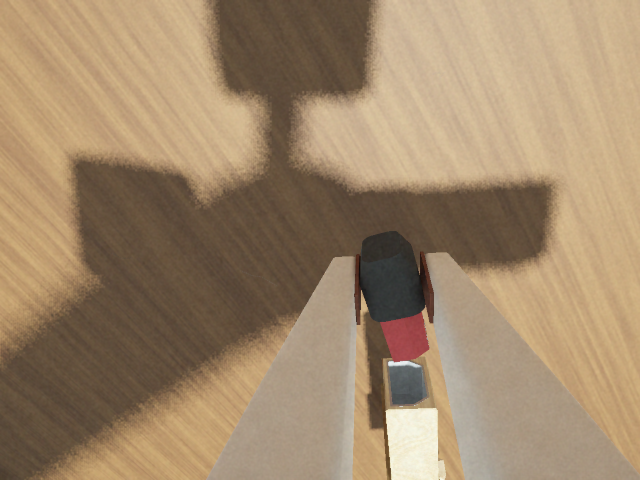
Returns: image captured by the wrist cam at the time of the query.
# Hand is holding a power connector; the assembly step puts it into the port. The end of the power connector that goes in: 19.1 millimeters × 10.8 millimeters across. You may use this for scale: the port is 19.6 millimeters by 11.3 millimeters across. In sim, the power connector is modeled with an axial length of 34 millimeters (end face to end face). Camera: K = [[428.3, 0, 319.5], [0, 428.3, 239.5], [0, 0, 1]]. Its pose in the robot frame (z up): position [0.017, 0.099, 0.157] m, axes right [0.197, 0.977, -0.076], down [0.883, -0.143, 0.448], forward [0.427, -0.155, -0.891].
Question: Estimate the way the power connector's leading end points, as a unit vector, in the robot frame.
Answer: [0.99, 0.13, -0.01]

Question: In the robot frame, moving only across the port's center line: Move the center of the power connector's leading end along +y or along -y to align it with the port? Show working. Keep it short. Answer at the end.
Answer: Move right ≈ -1.5 mm, along [0.07, 1.00, 0.07]
Move farther from the camera ≈ 3.5 mm, along [0.00, 0.07, -1.00]
y: -1.5 × 1.0 + 3.5 × 0.07 = -1.3 mm
=> -y

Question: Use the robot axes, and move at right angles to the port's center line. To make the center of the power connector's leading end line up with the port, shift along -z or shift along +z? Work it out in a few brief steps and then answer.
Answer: Move right ≈ -1.5 mm, along [0.07, 1.00, 0.07]
Move farther from the camera ≈ 3.5 mm, along [0.00, 0.07, -1.00]
z: -1.5 × 0.07 + 3.5 × -1.0 = -3.6 mm
=> -z

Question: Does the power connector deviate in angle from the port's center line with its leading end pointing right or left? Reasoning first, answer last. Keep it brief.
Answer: Leading end at (409, 338)
30 mm back along its center line: (384, 256)
If it were straight, that would be at (405, 253)
The difference has a component of 21.2 px left
At about 3.64 px/mm, that's 21.2 / 3.64 = 5.8 mm
Its back end leans asin(5.8 / 30) = 11° that way, so its leading end points right
=> Right

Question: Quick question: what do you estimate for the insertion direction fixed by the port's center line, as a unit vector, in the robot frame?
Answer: [1.00, -0.07, 0.00]

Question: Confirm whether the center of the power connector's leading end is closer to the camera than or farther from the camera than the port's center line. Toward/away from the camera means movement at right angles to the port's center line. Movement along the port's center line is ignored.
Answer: Closer

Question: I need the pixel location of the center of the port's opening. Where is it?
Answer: (407, 381)

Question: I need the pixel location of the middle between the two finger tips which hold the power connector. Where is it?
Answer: (390, 266)

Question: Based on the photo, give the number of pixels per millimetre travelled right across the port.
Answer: 3.0

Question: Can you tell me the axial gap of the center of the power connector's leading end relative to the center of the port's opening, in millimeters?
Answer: 21.3 mm

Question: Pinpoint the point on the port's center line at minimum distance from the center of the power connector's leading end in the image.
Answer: (404, 331)

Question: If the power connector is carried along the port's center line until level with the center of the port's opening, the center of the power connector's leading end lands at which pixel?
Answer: (412, 389)

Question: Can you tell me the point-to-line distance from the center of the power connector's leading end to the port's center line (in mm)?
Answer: 3.8 mm
